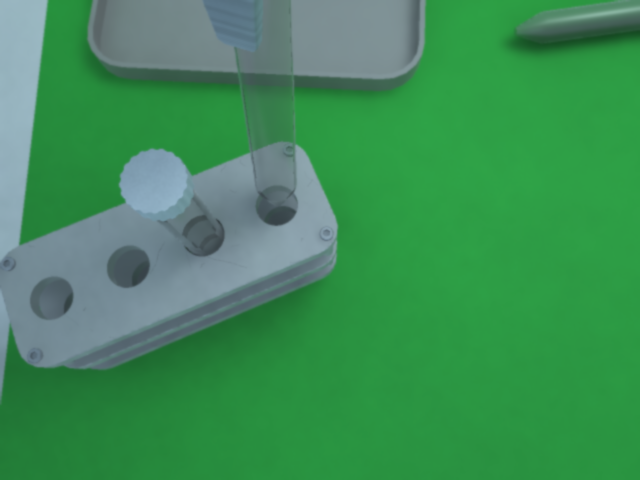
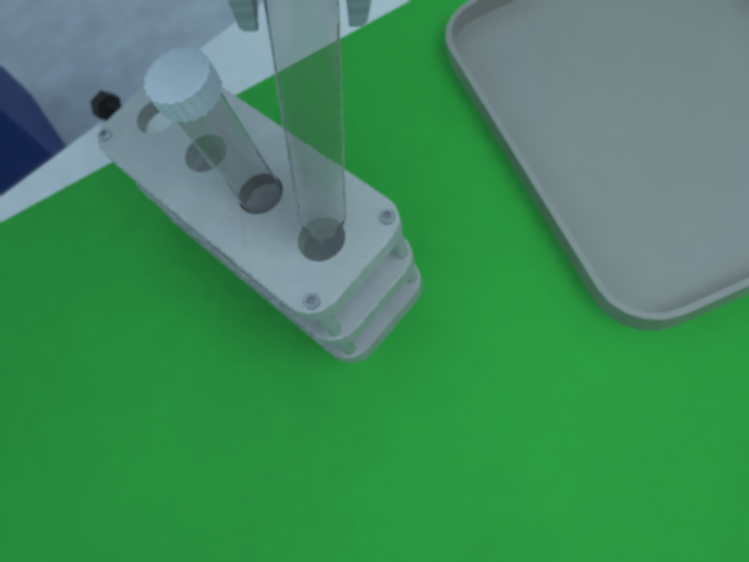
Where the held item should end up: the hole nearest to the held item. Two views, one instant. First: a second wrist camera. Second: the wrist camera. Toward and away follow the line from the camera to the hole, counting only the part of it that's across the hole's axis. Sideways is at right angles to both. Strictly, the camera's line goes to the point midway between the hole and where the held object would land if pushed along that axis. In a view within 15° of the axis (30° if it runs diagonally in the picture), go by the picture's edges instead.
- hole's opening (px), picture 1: (276, 205)
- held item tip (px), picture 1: (277, 202)
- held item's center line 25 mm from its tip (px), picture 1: (274, 163)
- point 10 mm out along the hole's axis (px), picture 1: (274, 196)
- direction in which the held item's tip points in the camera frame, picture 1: [-0.02, 0.45, 0.89]
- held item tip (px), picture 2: (323, 237)
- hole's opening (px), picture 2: (321, 238)
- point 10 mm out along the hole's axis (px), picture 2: (312, 224)
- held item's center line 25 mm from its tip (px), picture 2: (319, 192)
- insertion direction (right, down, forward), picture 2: [0.20, 0.39, 0.90]
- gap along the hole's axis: 1 mm
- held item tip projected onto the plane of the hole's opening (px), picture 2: (324, 238)
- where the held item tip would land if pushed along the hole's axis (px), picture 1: (277, 202)

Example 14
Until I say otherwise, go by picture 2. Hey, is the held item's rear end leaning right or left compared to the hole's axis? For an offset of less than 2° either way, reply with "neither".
right

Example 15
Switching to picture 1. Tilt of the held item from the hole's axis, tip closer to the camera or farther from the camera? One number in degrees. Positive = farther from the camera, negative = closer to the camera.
-12

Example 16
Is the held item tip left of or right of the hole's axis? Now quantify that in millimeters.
1 mm right

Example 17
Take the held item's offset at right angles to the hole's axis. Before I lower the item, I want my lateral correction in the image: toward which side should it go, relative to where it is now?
The left.
